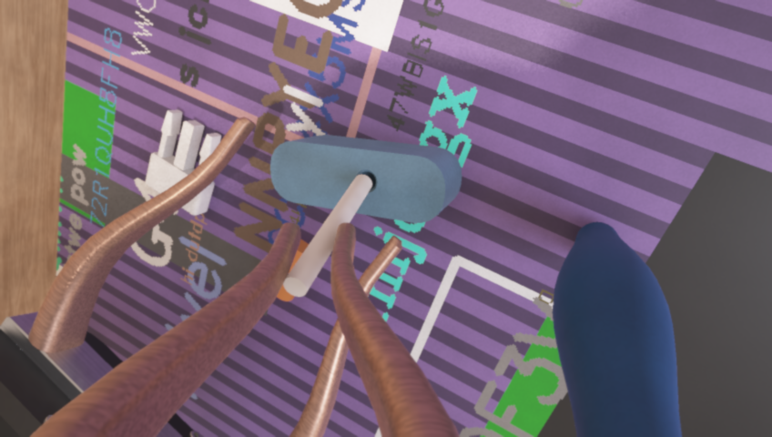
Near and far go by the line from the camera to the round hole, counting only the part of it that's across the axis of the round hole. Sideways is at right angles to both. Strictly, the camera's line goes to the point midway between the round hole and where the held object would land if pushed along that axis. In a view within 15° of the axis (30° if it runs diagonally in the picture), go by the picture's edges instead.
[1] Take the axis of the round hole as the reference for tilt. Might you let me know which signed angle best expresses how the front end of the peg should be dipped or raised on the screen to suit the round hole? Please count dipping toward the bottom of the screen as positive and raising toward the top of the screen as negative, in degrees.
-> +18°
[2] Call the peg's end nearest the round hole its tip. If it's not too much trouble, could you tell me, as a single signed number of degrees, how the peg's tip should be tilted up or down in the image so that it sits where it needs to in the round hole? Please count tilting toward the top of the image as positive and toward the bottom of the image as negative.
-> -18°
